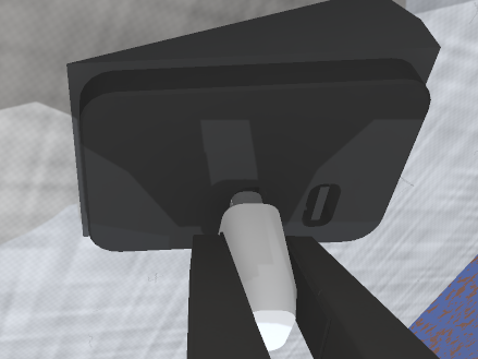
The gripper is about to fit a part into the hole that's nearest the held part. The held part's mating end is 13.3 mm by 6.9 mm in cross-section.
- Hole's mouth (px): (247, 209)
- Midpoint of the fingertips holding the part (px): (248, 252)
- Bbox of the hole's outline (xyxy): [230, 187, 266, 229]
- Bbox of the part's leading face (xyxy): [225, 190, 261, 230]
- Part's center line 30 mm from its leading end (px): (261, 316)
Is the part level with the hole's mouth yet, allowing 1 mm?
Yes
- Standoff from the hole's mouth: 0.5 mm
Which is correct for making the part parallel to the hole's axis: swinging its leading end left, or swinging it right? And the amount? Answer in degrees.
Left, 3°
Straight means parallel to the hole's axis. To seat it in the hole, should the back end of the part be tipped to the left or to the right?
right
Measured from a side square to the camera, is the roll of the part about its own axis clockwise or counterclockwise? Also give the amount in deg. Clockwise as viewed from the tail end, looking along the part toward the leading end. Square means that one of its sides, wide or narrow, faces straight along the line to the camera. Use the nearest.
Clockwise, 17°
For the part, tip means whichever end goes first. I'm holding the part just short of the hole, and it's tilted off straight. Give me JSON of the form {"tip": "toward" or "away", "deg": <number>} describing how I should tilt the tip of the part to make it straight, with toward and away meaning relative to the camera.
{"tip": "away", "deg": 2}
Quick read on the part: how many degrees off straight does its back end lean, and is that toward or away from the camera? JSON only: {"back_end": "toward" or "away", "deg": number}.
{"back_end": "away", "deg": 2}
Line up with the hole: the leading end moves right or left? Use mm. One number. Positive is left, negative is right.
-1.2
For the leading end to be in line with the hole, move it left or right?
Right
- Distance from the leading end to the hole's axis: 1.2 mm
